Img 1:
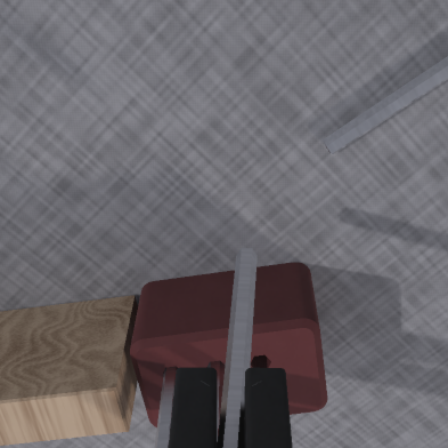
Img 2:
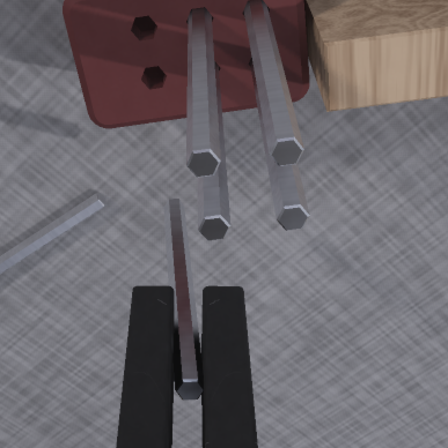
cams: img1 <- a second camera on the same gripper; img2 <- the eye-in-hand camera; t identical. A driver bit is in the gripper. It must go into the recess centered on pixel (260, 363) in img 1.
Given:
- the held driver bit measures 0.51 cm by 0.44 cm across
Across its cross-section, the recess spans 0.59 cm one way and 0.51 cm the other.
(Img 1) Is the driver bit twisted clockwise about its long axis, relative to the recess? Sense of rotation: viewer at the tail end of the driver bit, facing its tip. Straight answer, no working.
Yes
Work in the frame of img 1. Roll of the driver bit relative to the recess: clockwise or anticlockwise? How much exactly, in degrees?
9 deg clockwise
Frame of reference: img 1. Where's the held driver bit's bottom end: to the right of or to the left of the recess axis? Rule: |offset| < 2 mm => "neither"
Left
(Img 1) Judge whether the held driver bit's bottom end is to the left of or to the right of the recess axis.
Left
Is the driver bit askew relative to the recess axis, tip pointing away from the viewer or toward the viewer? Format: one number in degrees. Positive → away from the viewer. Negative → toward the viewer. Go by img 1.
-5
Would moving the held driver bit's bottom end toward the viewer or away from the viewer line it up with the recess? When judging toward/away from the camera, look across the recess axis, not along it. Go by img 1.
Away
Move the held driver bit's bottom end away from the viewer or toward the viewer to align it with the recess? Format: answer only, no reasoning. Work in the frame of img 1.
Away
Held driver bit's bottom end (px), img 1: [246, 254]
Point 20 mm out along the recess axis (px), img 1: [262, 411]
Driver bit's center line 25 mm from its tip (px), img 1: [241, 318]
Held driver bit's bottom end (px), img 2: [174, 206]
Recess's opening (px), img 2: [153, 77]
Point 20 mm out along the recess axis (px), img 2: [149, 115]
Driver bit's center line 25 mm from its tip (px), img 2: [178, 255]
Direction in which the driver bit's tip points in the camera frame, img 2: [-0.07, -0.49, 0.87]
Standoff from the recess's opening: 0 mm
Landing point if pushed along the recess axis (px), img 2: [174, 205]
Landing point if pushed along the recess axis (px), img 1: [246, 253]
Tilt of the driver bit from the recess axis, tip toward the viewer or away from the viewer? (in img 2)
Away
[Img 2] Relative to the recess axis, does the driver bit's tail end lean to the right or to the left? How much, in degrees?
3 deg right
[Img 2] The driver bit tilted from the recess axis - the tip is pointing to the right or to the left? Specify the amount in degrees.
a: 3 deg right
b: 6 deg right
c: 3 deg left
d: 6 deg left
c
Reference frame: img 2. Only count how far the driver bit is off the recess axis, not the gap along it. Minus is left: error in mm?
7 mm
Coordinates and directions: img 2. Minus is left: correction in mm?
-7 mm
